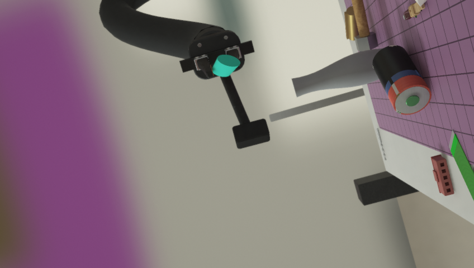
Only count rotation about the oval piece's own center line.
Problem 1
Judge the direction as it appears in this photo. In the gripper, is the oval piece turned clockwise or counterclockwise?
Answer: Clockwise

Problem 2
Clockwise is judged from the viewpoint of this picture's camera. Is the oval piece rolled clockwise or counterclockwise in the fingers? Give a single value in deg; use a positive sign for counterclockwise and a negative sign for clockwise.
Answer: -29.8

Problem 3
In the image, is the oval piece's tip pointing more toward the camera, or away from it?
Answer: Toward
